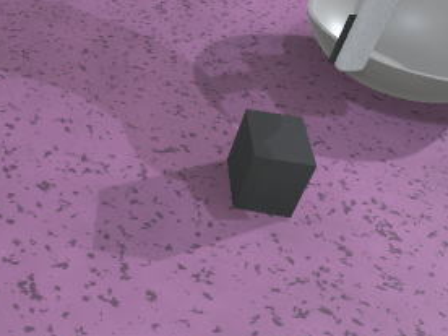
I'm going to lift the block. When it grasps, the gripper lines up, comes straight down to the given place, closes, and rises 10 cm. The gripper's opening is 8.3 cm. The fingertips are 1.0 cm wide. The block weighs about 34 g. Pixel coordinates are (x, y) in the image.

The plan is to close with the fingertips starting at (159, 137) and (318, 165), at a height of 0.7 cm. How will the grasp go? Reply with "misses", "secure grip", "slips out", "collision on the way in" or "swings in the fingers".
secure grip
